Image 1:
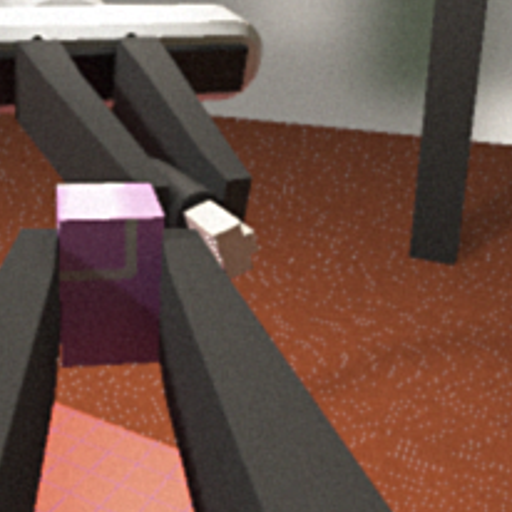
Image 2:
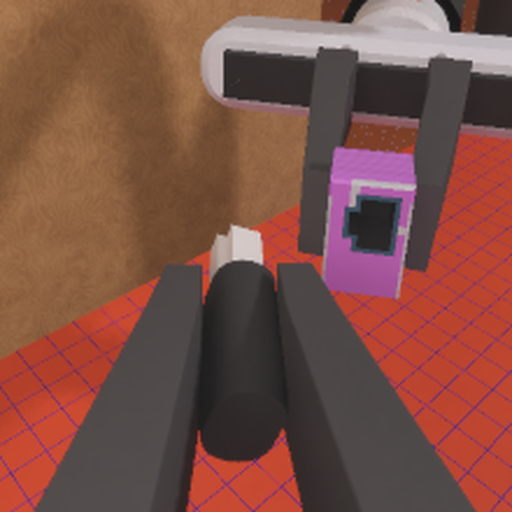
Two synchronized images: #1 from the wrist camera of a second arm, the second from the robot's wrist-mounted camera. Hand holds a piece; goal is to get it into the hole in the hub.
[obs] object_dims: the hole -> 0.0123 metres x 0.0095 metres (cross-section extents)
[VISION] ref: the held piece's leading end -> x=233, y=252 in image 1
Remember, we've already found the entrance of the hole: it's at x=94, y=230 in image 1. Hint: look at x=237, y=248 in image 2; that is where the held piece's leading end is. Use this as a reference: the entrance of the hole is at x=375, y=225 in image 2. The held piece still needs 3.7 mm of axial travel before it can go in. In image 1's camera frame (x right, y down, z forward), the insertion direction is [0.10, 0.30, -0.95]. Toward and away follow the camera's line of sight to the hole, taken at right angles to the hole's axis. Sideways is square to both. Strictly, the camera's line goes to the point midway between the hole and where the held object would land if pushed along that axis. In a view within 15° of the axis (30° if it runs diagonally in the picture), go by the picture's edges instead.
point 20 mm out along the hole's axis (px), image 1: x=88, y=194
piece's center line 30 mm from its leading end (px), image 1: x=177, y=207
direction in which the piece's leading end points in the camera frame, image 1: [0.30, 0.24, -0.92]
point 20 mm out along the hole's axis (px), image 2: x=375, y=279
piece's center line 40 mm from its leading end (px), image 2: x=242, y=389
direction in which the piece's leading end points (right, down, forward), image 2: [-0.04, -0.51, 0.86]
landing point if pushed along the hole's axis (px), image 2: x=240, y=239
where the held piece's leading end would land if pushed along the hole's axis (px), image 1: x=238, y=260
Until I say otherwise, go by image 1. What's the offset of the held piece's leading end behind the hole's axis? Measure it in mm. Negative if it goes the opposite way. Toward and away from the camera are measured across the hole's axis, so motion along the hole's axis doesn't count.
18.0
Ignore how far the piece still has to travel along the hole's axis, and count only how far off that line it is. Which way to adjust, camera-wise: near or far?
Near.
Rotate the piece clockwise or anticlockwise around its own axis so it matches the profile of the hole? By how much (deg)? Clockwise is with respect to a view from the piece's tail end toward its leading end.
anticlockwise, 19°
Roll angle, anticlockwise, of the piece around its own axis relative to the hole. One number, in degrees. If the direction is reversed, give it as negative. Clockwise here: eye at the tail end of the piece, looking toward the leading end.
-19
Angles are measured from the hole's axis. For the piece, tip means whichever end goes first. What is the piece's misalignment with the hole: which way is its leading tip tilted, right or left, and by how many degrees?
Right, 13 degrees
